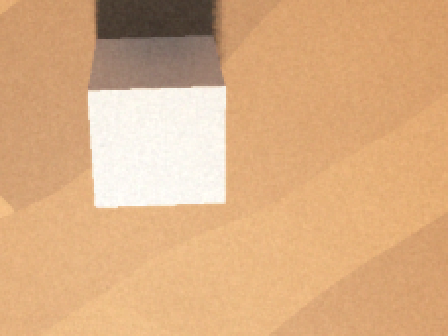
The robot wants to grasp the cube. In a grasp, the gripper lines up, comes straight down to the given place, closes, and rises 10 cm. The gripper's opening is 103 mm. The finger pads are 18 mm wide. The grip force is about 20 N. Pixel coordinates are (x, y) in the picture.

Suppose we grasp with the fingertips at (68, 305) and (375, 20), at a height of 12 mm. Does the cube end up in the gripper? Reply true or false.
false
